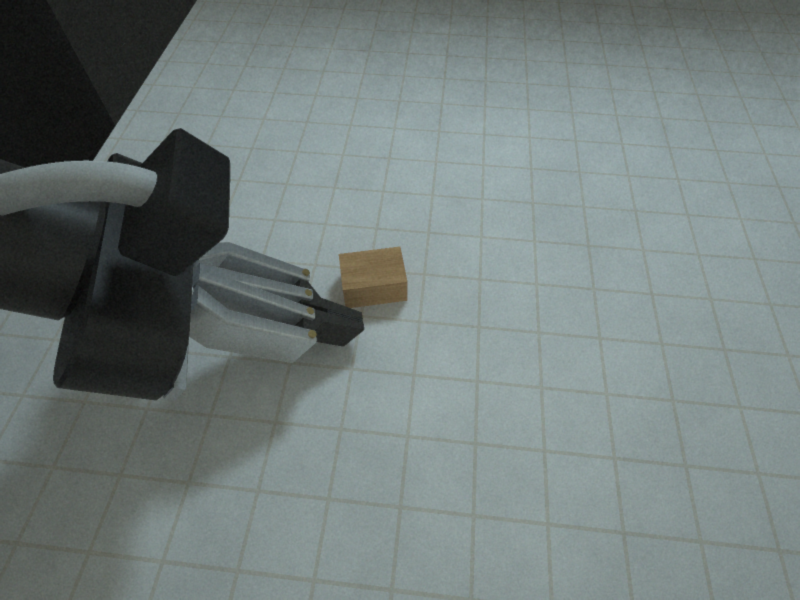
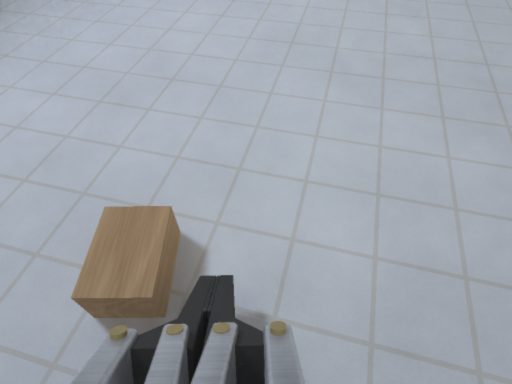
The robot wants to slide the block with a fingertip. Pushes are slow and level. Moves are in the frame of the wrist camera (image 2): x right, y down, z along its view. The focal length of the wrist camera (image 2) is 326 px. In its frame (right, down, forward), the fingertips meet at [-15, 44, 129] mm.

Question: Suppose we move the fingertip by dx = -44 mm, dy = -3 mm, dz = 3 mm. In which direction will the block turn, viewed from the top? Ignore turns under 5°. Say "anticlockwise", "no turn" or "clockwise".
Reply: clockwise
